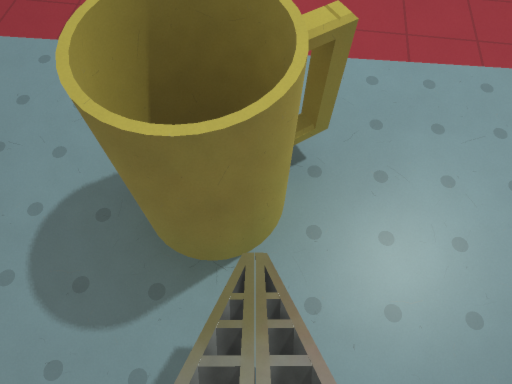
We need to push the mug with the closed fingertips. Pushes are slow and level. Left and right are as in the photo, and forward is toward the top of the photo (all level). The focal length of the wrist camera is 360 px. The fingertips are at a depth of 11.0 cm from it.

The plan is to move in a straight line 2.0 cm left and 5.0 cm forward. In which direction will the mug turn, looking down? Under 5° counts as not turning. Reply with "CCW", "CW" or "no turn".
CW

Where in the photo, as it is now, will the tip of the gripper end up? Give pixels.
(202, 137)

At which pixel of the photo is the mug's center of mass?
(220, 140)

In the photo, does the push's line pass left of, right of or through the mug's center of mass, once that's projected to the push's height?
Left of it

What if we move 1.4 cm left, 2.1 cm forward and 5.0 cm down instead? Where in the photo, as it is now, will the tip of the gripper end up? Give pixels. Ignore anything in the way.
(225, 256)

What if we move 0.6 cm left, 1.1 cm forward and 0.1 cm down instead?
(236, 238)
